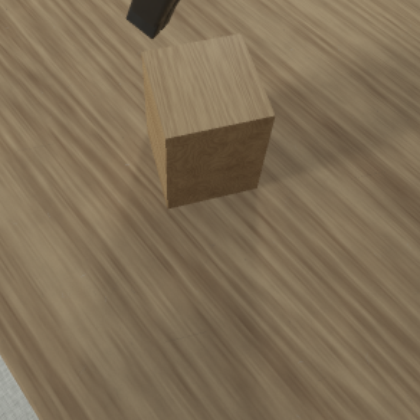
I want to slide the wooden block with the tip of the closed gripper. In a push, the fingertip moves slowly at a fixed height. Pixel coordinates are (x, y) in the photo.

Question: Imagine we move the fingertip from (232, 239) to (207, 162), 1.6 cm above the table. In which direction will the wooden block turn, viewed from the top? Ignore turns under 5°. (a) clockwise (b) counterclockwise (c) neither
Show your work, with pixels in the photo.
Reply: In the photo, it goes mostly up.
The center of mass is at (202, 124). Projected to the push's height, it's at (201, 147).
The push's line passes through the center of mass.
Pushing up, through the center of mass, slides it with almost no turn.
Answer: c
